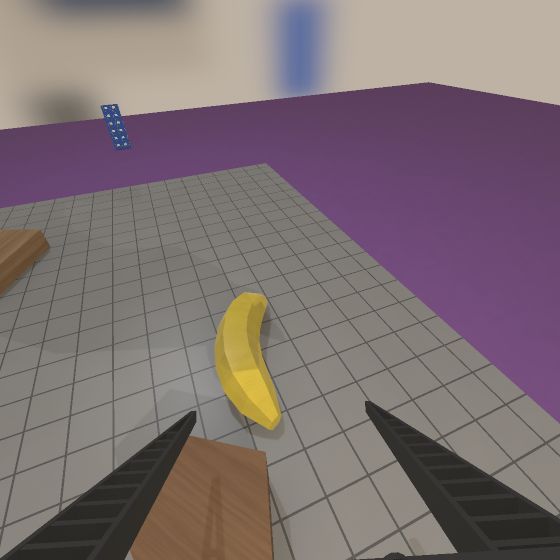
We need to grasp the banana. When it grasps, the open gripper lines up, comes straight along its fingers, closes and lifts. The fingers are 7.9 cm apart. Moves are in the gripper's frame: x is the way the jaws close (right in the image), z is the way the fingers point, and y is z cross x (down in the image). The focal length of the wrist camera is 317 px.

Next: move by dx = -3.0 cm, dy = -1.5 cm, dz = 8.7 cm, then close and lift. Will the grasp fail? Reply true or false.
false

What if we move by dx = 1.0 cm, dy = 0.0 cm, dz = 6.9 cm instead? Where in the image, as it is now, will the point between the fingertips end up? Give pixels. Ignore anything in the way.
[294, 370]

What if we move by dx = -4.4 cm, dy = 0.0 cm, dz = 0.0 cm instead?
[186, 416]

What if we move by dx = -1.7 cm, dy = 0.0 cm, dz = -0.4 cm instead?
[243, 417]

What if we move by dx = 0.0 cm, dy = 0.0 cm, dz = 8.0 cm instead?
[279, 366]
